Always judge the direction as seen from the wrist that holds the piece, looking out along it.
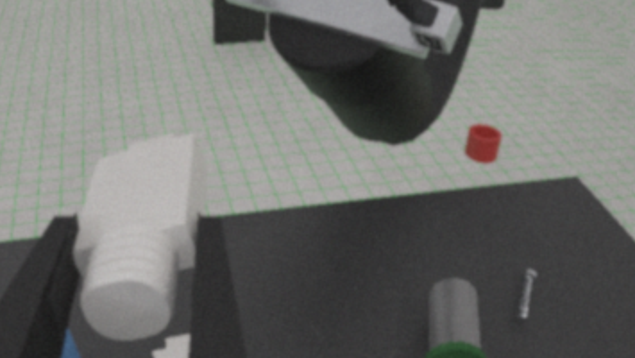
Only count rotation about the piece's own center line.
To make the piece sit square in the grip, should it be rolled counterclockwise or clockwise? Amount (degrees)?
clockwise, 16.6 degrees
